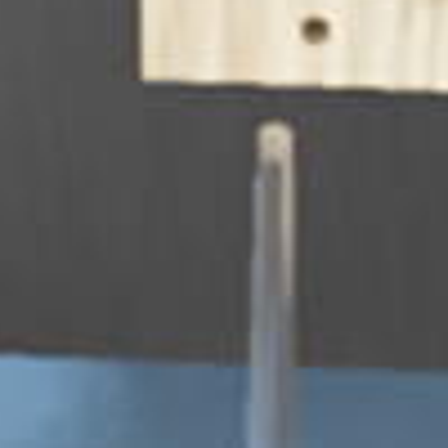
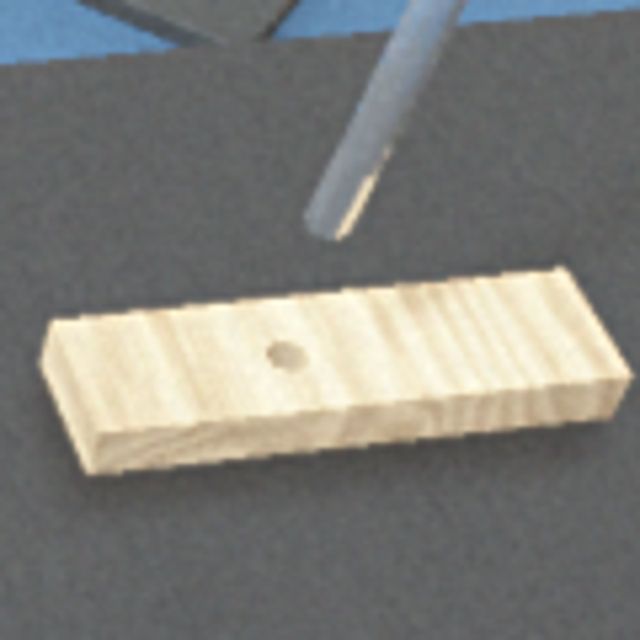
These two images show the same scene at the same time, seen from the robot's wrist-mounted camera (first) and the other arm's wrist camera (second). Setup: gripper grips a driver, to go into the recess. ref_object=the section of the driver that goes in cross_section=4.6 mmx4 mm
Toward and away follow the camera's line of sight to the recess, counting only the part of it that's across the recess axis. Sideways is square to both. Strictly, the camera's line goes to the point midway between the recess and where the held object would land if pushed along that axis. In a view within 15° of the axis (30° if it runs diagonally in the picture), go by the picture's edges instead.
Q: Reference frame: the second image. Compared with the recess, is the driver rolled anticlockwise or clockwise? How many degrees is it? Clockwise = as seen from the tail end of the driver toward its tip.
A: Hard to tell from this view: probably between 30.0 degrees clockwise and 4.0 degrees anticlockwise. A closer look or another angle would help.

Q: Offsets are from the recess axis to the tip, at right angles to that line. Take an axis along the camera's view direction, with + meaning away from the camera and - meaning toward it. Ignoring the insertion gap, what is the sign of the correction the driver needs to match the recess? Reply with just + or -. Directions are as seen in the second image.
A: +

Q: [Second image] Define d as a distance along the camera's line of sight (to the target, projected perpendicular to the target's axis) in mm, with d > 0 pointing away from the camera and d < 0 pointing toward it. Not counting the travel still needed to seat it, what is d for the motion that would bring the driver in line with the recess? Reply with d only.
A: 7.6

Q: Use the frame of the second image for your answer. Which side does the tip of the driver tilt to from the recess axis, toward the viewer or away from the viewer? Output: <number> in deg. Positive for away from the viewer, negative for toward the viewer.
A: 5.3

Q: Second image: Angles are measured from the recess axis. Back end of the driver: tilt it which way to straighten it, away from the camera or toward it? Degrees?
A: Away from the camera, 5.3°
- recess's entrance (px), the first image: (315, 30)
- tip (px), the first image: (275, 136)
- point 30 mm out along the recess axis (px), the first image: (316, 110)
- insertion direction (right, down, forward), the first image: [0.07, -0.53, 0.85]
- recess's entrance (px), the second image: (288, 356)
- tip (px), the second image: (325, 225)
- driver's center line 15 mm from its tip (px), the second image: (375, 126)
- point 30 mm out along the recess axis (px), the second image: (363, 153)
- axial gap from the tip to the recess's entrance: 25.8 mm
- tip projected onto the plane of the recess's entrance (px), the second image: (262, 398)
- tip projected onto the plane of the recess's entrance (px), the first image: (278, 66)

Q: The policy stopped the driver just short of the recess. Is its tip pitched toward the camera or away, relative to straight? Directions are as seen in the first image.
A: Its tip is pitched toward the camera.

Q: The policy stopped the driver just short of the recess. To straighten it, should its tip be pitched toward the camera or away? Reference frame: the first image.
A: Its tip should be pitched away from the camera.

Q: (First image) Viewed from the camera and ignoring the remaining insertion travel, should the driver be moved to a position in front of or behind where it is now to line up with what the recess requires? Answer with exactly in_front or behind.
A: in_front

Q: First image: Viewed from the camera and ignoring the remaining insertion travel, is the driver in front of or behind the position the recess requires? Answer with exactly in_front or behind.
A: behind
